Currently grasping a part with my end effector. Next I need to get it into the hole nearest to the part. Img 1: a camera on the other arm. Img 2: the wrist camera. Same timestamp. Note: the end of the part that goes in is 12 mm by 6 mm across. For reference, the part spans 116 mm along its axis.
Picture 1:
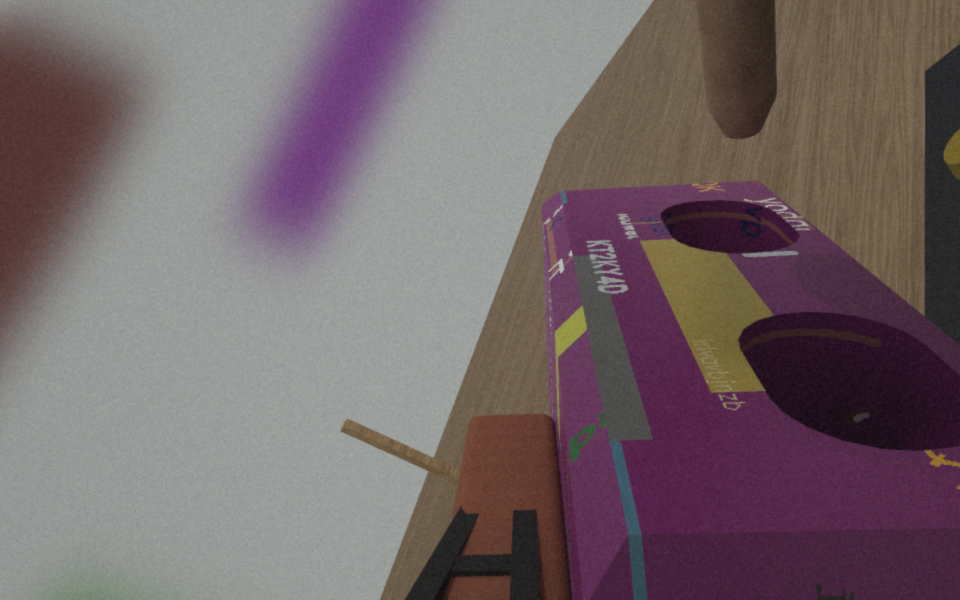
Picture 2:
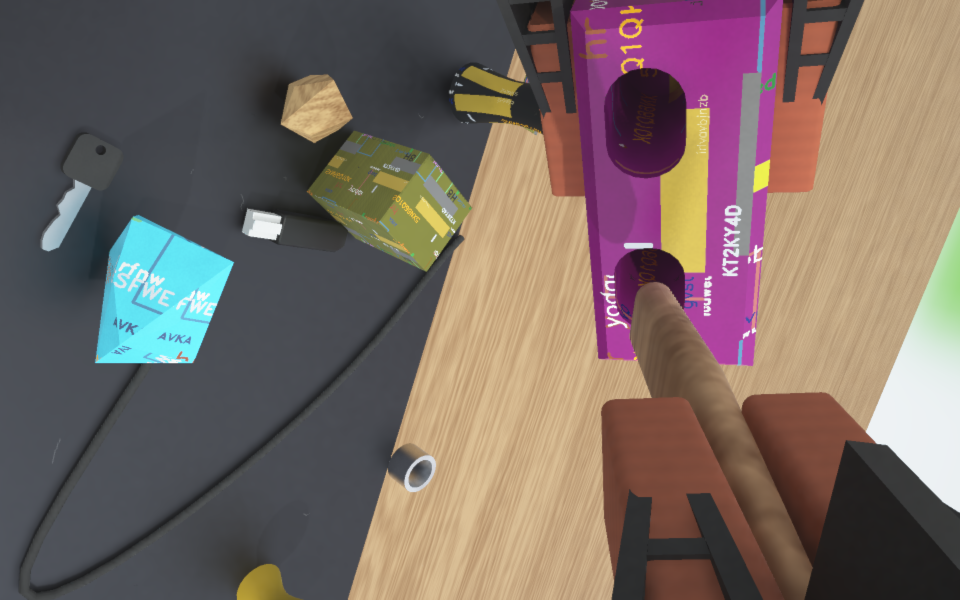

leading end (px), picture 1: [740, 117]
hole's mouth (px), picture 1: [725, 224]
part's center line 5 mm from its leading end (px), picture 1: [737, 69]
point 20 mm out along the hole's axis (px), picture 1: [738, 24]
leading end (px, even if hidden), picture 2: [647, 310]
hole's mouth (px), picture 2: [649, 290]
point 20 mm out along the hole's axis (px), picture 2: [641, 362]
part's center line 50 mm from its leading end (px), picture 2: [718, 453]
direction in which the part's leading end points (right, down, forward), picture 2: [0.07, -0.28, 0.96]
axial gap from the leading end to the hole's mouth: 12.0 mm
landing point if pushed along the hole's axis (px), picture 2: [651, 269]
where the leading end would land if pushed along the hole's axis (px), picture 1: [732, 237]
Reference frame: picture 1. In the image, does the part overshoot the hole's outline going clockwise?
Yes.
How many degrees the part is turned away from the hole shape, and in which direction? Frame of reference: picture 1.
11° clockwise
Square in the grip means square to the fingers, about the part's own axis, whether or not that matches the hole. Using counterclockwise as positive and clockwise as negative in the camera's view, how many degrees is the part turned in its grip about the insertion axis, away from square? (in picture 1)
-9°
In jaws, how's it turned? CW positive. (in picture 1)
+9°
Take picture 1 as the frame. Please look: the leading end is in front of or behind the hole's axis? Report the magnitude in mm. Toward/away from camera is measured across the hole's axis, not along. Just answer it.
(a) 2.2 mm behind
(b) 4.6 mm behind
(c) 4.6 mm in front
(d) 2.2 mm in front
c
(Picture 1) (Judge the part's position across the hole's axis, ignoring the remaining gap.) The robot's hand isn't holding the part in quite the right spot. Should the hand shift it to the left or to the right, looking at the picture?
It should shift it to the left.
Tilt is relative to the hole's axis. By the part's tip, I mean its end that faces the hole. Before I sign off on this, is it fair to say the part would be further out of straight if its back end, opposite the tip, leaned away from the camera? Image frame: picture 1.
No
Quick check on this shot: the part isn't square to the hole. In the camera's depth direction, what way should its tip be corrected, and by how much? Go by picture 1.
Toward the camera, 23°
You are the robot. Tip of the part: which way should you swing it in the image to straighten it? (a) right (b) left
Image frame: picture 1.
b
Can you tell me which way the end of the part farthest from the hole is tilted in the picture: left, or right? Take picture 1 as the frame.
Left
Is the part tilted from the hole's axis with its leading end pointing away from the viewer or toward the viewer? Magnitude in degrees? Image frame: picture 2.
away, 22 degrees
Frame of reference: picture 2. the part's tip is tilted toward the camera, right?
no
